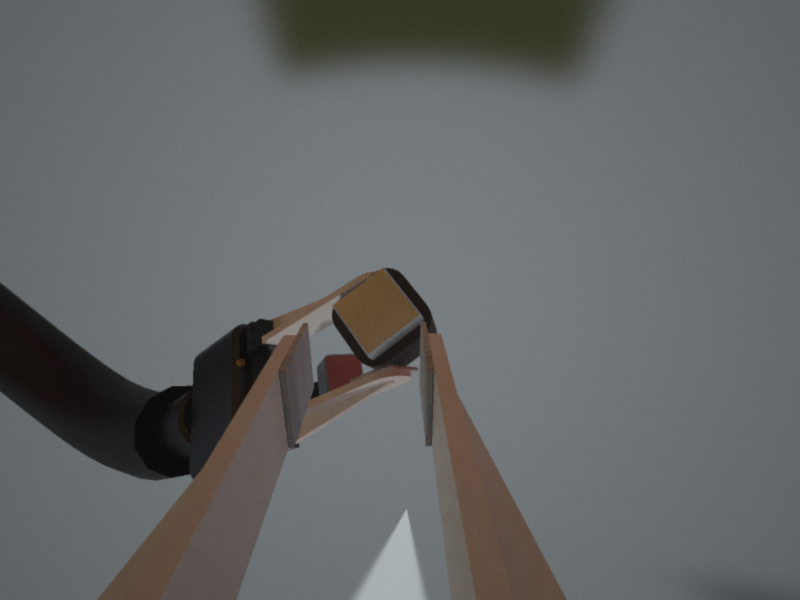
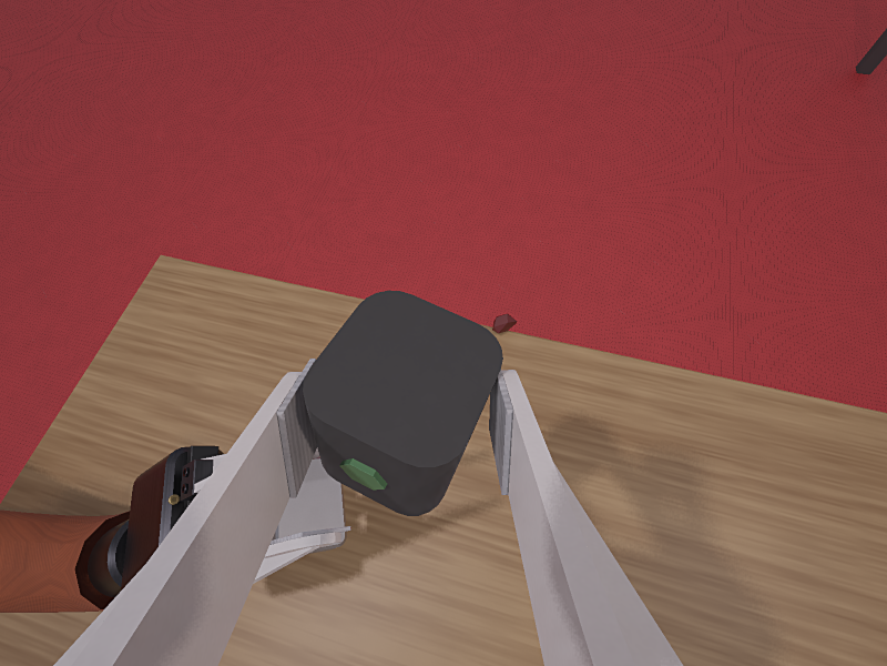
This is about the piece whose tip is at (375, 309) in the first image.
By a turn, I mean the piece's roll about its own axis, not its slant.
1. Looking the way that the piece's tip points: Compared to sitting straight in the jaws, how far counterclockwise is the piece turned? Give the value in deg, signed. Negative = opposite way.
-25.5
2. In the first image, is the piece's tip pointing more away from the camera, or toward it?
toward
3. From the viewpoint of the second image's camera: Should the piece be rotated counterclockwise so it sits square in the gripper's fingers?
yes
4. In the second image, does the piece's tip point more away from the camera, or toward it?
away
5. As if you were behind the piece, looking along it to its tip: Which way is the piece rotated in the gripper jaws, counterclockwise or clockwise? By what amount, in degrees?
25.5° clockwise
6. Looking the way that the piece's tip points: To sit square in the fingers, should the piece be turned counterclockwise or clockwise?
counterclockwise
